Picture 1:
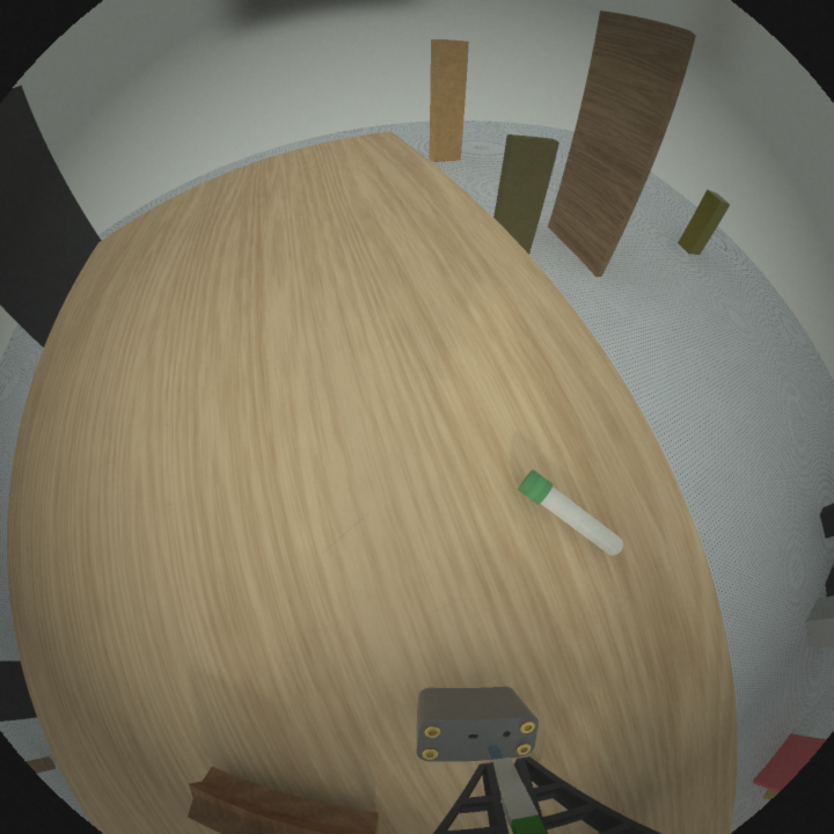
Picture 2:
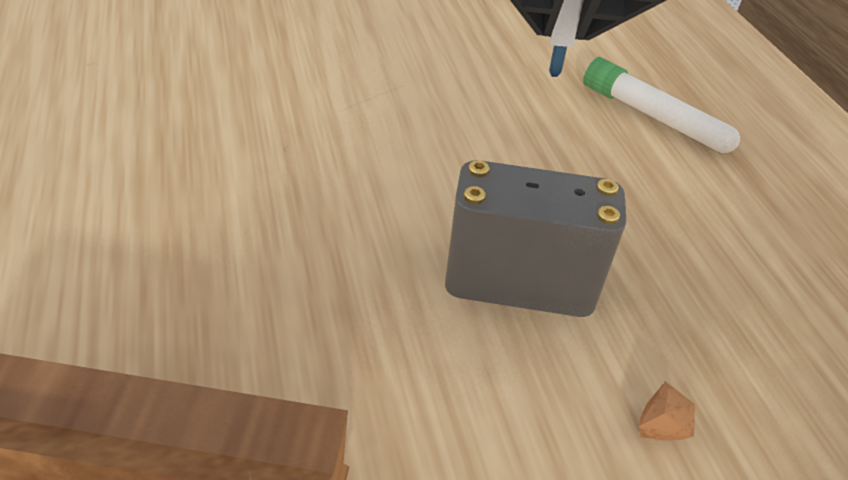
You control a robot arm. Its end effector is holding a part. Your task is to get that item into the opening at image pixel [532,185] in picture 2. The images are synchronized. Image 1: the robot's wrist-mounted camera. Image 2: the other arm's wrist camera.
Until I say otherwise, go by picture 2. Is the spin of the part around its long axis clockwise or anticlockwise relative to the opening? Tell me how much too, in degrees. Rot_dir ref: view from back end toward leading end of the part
Can't tell exactly from this view: probably between 10.0° clockwise and 20.0° anticlockwise. A closer look or another angle would help.
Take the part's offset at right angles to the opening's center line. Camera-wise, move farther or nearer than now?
Nearer
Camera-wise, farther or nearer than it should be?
Farther
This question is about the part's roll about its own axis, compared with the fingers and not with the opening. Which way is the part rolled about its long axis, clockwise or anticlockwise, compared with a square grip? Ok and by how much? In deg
Unclear from this view: probably between 6.0° clockwise and 24.0° anticlockwise. A closer look or another angle would help.
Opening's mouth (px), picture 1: (473, 736)
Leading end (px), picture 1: (492, 745)
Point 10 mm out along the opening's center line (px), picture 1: (477, 747)
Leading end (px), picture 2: (554, 76)
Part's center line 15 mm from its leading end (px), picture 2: (564, 28)
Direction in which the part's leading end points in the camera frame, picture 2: [-0.05, 0.68, 0.73]
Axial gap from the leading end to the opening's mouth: 29.8 mm
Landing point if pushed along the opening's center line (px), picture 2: (536, 158)
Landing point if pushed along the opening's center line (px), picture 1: (477, 711)
